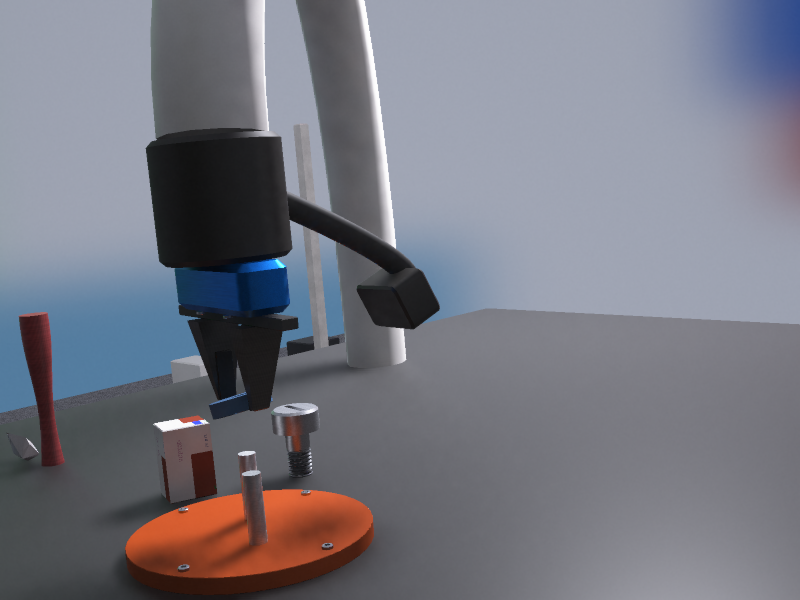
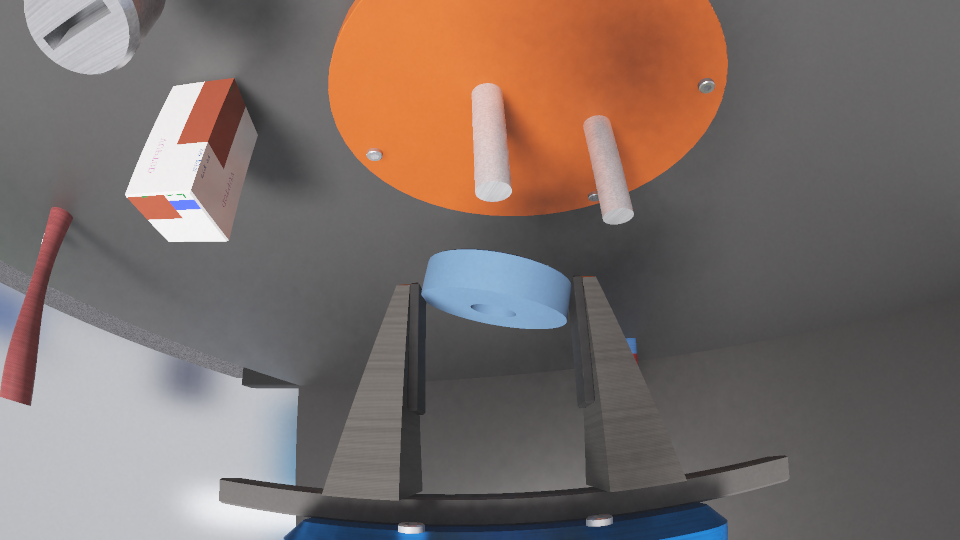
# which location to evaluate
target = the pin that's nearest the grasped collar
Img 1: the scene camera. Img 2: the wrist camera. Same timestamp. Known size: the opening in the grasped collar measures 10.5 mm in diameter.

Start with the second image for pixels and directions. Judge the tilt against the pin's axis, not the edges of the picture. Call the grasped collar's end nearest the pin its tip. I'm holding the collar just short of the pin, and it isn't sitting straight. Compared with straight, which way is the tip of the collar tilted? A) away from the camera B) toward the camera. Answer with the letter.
B

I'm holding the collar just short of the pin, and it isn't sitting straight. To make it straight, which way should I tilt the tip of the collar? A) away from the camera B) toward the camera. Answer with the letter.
A

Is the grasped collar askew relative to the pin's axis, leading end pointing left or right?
Right

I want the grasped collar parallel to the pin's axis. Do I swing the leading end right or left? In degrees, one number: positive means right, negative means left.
-13
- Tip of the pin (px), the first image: [246, 453]
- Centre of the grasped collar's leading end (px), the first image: [243, 410]
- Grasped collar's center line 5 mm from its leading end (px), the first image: [240, 401]
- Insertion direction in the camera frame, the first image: [0.08, 0.99, 0.14]
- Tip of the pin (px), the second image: [493, 191]
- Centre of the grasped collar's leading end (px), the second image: [499, 276]
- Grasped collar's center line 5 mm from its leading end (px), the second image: [495, 297]
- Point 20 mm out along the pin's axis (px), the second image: [497, 262]
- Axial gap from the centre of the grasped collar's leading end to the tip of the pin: 24 mm
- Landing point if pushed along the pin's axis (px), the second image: [494, 190]
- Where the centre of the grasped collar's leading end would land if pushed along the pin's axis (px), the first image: [247, 453]

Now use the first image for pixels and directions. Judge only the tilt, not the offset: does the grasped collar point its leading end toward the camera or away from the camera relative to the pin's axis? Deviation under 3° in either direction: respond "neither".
Toward
